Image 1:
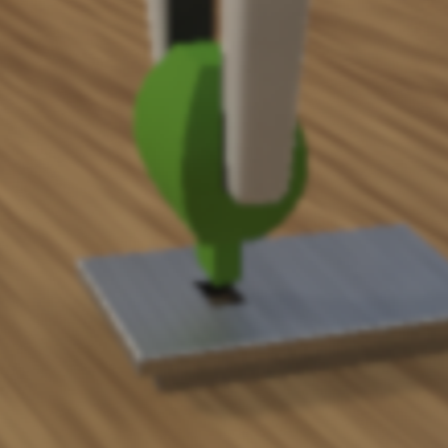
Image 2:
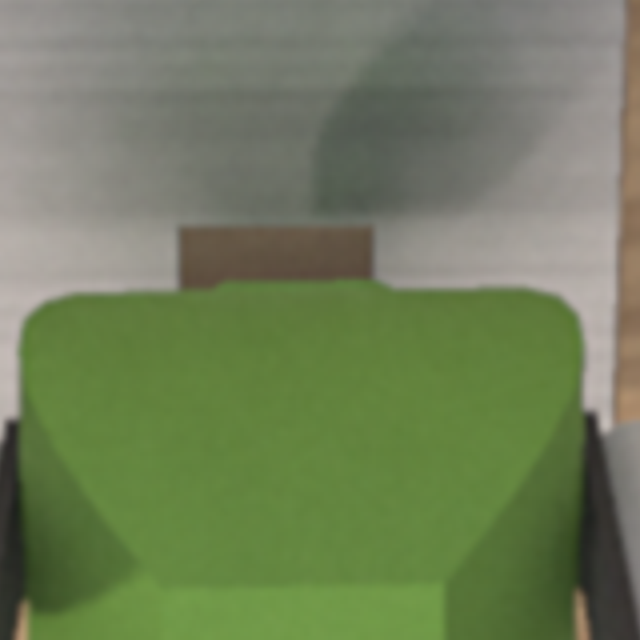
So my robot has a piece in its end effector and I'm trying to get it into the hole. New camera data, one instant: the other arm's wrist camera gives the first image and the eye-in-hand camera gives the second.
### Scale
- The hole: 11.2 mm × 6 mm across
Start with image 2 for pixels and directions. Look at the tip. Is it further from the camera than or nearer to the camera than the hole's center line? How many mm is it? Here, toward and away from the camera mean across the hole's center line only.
0.6 mm further

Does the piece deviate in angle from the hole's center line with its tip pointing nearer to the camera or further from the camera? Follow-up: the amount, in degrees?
0.0°
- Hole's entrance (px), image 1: [220, 292]
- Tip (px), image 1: [219, 273]
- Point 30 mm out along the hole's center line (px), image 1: [218, 111]
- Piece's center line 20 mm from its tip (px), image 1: [218, 152]
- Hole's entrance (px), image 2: [276, 274]
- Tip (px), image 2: [302, 313]
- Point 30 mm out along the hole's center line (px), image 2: [271, 552]
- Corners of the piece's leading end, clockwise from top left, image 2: [226, 282], [378, 280], [378, 345], [227, 346]
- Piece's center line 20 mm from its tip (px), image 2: [303, 496]
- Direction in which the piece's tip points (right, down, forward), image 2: [-0.05, -0.28, 0.96]
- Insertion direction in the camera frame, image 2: [-0.05, -0.28, 0.96]
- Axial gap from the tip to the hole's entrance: 3.9 mm
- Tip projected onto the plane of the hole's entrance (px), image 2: [302, 283]
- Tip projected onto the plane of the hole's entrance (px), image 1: [219, 296]
